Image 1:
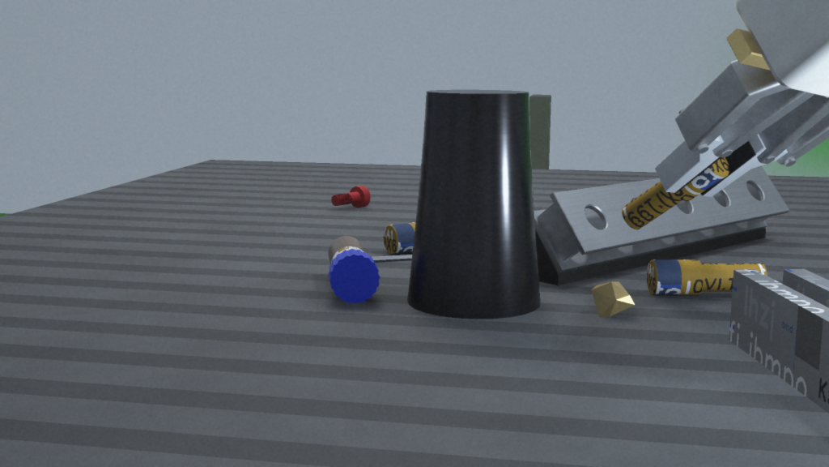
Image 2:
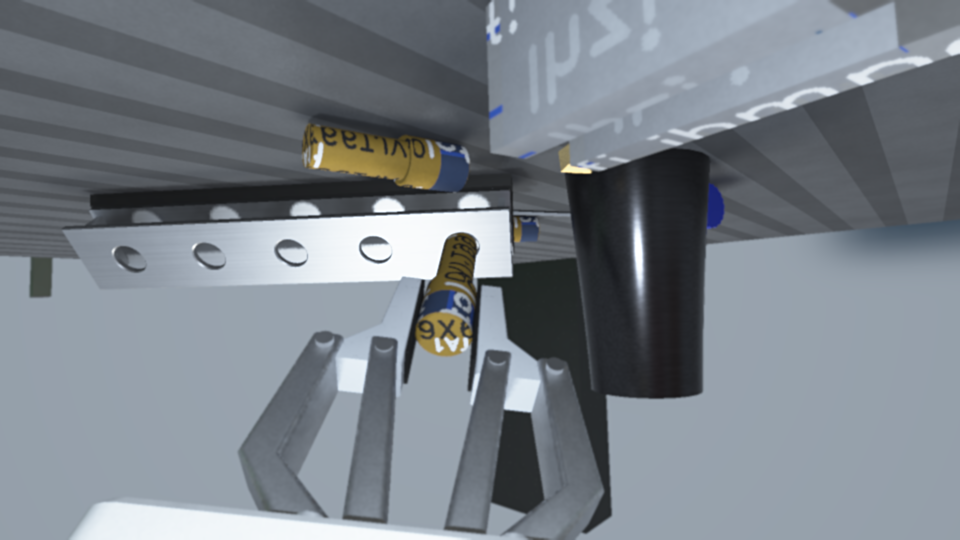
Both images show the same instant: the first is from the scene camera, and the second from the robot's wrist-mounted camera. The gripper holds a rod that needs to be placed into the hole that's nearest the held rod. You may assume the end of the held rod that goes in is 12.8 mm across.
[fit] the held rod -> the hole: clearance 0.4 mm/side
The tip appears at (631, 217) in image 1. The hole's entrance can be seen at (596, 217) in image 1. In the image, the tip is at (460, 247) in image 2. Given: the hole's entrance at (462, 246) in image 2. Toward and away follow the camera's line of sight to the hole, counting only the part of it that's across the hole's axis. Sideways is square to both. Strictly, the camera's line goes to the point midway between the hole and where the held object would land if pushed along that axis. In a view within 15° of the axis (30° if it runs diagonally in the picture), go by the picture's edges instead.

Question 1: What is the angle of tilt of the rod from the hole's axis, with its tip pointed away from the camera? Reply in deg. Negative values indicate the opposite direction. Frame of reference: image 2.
3
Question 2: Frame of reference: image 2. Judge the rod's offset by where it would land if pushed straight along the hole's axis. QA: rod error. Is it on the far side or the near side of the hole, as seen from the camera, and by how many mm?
Near side, 12 mm
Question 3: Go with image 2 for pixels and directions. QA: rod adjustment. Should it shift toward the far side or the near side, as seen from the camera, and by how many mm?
Far side, 12 mm
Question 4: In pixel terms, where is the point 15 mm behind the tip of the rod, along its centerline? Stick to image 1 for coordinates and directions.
(655, 201)
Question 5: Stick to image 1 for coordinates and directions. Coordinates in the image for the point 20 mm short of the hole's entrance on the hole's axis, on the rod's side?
(623, 195)
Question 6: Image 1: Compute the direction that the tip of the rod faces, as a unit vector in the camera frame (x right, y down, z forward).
[-0.55, 0.47, 0.69]
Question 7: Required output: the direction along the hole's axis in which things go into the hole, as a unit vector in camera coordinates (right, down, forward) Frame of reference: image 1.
[-0.53, 0.51, 0.68]
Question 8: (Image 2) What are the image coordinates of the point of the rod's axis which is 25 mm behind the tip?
(453, 284)
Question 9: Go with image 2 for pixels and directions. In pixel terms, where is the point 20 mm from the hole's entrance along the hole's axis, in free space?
(458, 274)
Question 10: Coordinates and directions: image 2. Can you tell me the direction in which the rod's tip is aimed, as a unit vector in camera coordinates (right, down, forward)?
[0.06, -0.53, 0.84]
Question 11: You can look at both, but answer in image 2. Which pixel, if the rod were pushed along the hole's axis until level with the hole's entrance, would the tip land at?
(464, 222)
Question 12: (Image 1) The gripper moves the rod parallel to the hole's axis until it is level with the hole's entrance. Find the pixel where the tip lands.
(605, 238)
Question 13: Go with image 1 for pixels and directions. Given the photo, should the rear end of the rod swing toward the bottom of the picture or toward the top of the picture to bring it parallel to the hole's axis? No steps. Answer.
Up
